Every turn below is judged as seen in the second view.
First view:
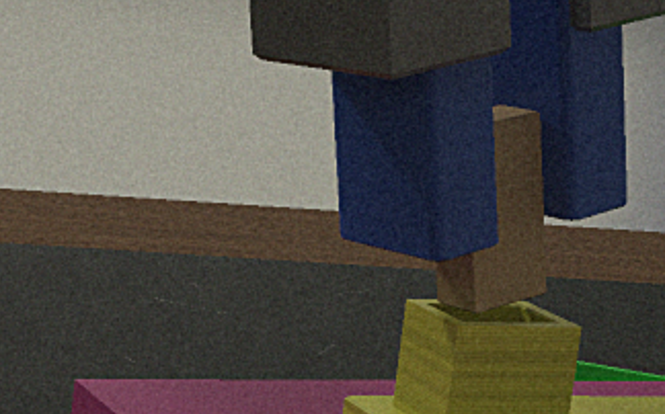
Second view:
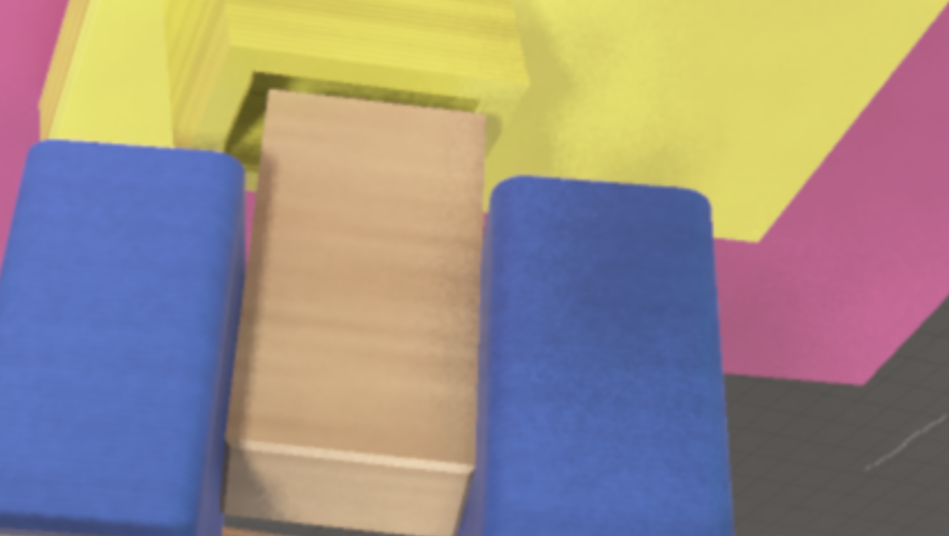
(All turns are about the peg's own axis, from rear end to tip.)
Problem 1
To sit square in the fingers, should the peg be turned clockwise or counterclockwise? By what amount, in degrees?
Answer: 3° counterclockwise
